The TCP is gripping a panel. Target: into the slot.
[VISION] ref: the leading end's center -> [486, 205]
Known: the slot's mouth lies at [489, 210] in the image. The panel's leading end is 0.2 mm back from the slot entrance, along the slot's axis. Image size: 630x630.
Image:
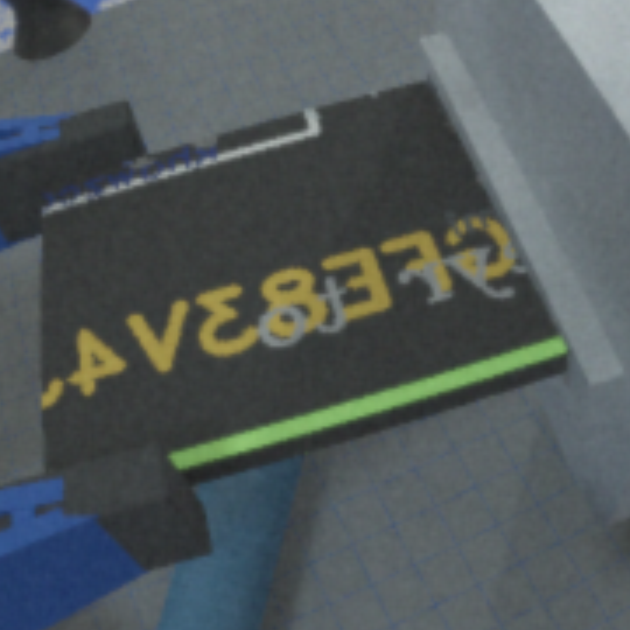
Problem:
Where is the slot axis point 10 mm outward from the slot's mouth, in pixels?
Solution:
[432, 226]
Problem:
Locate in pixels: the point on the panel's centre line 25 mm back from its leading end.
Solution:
[342, 245]
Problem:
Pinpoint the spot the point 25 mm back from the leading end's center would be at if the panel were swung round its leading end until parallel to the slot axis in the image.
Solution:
[342, 245]
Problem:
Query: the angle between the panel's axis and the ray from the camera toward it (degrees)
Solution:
77 deg
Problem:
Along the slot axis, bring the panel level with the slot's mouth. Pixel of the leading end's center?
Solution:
[487, 204]
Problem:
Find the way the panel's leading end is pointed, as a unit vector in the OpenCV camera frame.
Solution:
[0.94, -0.27, 0.19]
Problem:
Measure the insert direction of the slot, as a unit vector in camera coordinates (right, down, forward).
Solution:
[0.94, -0.27, 0.19]
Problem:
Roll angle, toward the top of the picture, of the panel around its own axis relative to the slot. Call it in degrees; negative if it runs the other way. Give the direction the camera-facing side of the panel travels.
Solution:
6
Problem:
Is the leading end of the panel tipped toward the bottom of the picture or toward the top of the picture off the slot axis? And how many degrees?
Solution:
0 deg
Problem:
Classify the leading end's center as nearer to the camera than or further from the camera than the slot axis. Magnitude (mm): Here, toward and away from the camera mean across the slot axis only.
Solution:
Hard to tell from this view: probably between 4.0 mm nearer and 7.0 mm further. I'd look again from closer, or from another side.
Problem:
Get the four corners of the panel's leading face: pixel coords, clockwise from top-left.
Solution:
[425, 80], [568, 350], [566, 372], [426, 102]
